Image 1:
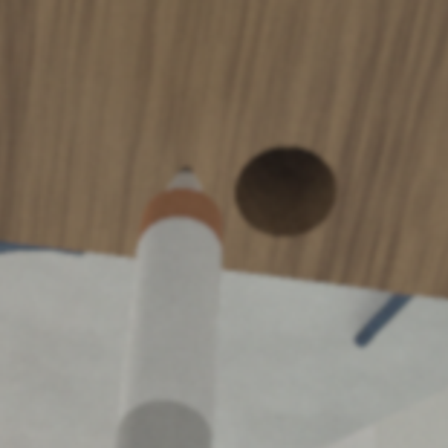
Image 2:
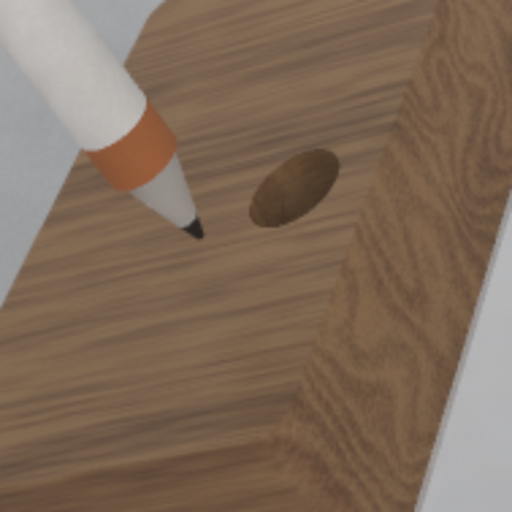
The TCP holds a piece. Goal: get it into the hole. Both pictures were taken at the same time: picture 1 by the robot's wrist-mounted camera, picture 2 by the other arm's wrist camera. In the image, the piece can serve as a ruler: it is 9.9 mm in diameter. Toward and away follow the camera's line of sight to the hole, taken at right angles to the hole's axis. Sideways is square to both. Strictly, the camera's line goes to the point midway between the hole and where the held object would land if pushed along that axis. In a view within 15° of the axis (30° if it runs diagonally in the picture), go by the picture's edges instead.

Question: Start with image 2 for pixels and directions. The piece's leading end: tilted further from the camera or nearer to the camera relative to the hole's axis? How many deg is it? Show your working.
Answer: If it were straight, the piece would be seen about 60° from end-on
It's seen about 58° from end-on
Its tail end leans 60 - 58 = 2° nearer to the camera, so its leading end points further from the camera
So: further, 2°
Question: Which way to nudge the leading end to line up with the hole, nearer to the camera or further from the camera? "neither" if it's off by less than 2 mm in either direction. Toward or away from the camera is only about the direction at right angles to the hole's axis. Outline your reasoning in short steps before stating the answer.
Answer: Image 2: leading end at (201, 237), hole at (294, 188)
Image 1: leading end at (186, 169), hole at (285, 192)
Let g be the gap along the axis, d the offset away from image 2's camera, and s the offset to the right in image 2
s ≈ -13.0 mm
In image 2 it looks 2.2 mm out along the axis: 0.86 g + 0.51 d + 0.01 s = 2.2
In image 1 it looks -12.3 mm across the axis (right is positive): 0.88 d + 0.47 s = -12.3
Solving: g = 6.9 mm, d = -7.0 mm
So: further
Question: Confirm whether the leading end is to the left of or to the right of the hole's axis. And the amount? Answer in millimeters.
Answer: left, 13.0 mm
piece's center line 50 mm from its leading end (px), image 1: (167, 400)
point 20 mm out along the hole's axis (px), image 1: (290, 270)
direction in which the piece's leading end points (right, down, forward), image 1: [0.05, -0.64, 0.77]
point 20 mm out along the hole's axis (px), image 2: (212, 76)
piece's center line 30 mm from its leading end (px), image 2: (71, 66)
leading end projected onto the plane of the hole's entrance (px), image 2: (230, 275)
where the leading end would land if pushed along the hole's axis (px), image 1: (187, 143)
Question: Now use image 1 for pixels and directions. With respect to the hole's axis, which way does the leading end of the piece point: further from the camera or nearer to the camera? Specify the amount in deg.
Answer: nearer, 1°
